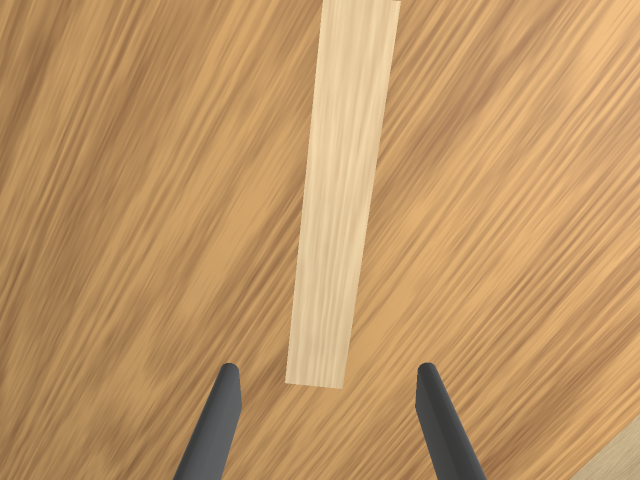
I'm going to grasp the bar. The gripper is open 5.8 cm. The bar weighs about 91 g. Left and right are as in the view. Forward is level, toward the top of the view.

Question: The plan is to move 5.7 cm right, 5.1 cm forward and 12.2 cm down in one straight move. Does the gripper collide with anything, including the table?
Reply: No

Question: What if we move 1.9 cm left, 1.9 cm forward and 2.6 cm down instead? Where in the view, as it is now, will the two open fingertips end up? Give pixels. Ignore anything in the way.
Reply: [202, 301] and [353, 300]

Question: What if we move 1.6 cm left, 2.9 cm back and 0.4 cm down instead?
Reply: [204, 445] and [363, 445]
